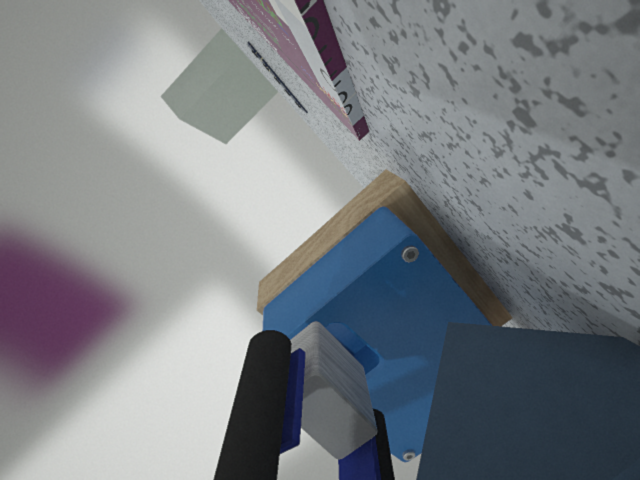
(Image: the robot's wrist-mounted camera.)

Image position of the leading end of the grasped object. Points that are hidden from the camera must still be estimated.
x=325, y=357

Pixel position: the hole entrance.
x=343, y=358

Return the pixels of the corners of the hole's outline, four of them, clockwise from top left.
x=298, y=352, x=336, y=321, x=385, y=363, x=348, y=391

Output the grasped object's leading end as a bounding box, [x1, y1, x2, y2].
[285, 320, 364, 391]

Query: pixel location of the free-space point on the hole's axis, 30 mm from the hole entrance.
x=363, y=435

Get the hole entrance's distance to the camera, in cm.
12.6 cm

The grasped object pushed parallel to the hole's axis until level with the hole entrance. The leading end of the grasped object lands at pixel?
x=320, y=332

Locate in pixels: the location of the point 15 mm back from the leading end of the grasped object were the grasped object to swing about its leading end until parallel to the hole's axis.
x=333, y=396

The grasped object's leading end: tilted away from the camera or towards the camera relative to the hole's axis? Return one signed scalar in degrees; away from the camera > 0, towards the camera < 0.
9

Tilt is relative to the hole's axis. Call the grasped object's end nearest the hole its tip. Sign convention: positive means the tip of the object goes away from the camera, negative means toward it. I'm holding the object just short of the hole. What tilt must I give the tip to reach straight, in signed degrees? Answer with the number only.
-9

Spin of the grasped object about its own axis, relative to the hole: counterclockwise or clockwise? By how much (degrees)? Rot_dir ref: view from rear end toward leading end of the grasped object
1° clockwise

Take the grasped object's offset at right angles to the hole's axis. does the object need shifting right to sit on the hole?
yes

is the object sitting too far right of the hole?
no

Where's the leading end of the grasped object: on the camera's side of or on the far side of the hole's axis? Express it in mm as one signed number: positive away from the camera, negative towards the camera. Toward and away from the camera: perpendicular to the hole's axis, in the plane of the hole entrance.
-13.6

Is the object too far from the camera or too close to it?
Too close to the camera, by 13.6 mm.

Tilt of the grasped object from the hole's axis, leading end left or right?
Right

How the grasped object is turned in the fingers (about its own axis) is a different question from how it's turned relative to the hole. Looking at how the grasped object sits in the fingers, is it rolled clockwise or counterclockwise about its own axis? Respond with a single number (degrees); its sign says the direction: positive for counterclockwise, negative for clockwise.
0

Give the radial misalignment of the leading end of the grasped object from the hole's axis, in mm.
14.8
